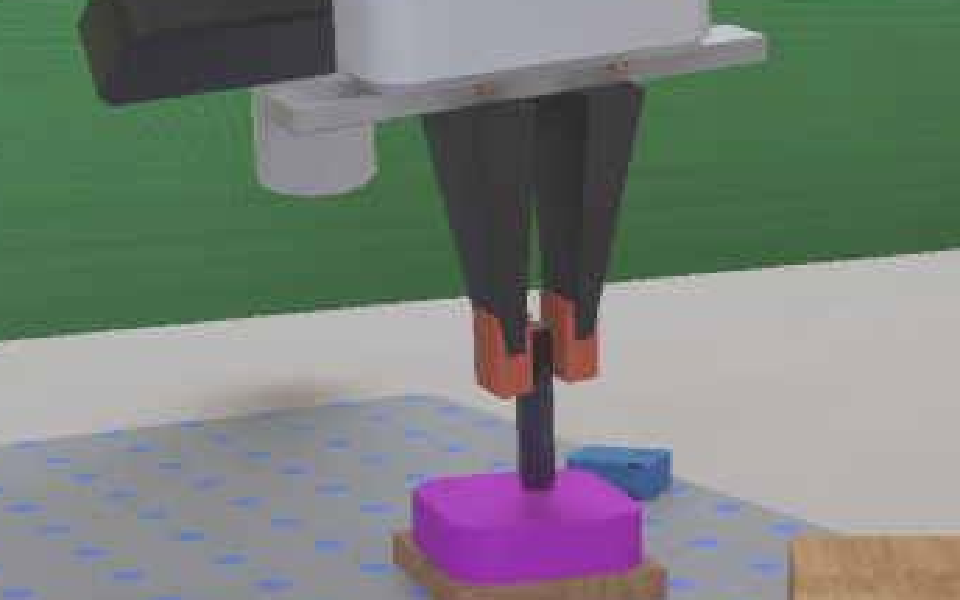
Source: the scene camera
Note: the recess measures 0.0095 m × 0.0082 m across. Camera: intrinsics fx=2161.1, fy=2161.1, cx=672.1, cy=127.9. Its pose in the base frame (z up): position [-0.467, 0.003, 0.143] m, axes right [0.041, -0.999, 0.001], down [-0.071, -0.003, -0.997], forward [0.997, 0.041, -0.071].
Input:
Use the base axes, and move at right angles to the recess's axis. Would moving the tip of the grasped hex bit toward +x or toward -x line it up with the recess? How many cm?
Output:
Hard to tell from this view: probably between 0.40 cm +x and 1.50 cm +x. A closer look or another angle would help.
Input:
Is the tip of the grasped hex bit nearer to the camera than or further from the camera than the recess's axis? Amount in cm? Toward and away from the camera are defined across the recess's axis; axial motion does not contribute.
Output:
Can't tell exactly from this view: probably between 1.40 cm nearer and 0.20 cm nearer. I'd look again from closer, or from another side.
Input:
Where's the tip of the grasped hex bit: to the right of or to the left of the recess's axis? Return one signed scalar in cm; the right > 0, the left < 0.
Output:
-0.02
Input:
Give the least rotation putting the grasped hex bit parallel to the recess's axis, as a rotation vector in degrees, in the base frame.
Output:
[0, 11, 0]
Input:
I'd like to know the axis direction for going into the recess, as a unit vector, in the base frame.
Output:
[0.00, 0.00, -1.00]
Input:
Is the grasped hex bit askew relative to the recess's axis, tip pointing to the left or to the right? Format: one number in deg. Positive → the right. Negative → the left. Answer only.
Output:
1
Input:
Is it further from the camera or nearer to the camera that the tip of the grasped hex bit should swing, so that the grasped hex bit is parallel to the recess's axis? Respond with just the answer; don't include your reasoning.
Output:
nearer
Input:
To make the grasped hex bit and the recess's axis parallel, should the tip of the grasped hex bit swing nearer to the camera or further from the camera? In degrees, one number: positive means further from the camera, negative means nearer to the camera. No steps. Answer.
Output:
-11
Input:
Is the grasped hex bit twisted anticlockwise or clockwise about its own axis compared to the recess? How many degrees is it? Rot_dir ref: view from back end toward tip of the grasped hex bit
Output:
Hard to tell from this view: probably between 33° clockwise and 2° anticlockwise. I'd look again from closer, or from another side.
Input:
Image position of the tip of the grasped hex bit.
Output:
x=537, y=482
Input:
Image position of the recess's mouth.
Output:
x=537, y=488
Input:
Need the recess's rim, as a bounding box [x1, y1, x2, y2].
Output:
[519, 484, 556, 492]
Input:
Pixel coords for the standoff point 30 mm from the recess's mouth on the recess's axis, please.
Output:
x=537, y=364
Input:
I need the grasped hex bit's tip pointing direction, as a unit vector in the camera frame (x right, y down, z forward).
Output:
[0.01, 0.97, 0.25]
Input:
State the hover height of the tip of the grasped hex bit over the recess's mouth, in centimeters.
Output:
0.31
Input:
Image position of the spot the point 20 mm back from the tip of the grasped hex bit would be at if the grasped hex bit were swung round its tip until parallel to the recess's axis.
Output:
x=536, y=398
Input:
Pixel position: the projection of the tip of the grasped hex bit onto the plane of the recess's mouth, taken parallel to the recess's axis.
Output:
x=537, y=495
